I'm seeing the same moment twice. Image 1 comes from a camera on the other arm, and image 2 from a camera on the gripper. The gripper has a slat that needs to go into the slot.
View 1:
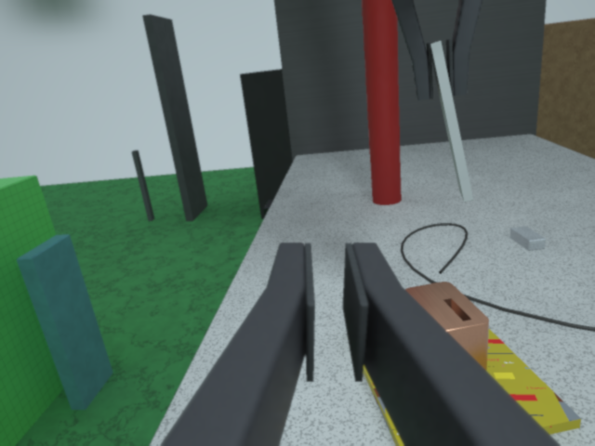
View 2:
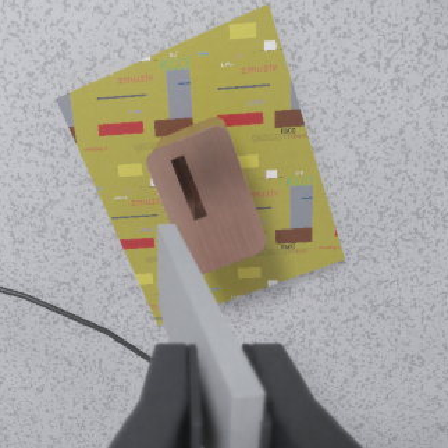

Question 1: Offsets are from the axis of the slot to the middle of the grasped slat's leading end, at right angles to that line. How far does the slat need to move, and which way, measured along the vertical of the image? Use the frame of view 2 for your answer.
10 mm toward the top

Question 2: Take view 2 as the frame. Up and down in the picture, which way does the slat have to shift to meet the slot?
Up

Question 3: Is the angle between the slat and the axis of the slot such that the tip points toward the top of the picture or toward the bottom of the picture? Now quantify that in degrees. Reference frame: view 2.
Up, 3°

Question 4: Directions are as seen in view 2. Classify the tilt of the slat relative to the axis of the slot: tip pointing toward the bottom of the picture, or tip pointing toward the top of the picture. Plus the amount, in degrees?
Up, 3°

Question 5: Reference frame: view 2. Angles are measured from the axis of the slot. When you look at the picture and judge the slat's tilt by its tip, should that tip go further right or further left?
The tip should go further right.

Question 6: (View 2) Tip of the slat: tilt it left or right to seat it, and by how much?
Right by 11°

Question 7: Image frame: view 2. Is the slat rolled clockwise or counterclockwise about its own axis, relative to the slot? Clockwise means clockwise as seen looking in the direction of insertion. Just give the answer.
Clockwise
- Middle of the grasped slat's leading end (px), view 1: x=466, y=195
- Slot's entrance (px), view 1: x=456, y=309
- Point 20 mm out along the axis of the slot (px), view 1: x=457, y=281
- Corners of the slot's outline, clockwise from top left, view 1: x=442, y=299, x=451, y=298, x=472, y=319, x=463, y=321
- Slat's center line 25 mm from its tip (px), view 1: x=457, y=156
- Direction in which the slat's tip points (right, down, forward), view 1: [0.29, 0.93, 0.24]
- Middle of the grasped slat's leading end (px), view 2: x=166, y=265
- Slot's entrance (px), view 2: x=189, y=188
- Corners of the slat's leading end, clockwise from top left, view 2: x=157, y=224, x=174, y=223, x=174, y=304, x=158, y=305
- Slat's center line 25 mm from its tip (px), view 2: x=179, y=299
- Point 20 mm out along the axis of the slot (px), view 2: x=188, y=198
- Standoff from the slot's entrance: 74 mm
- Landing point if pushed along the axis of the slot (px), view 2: x=176, y=211
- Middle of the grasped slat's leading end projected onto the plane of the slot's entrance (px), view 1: x=463, y=301
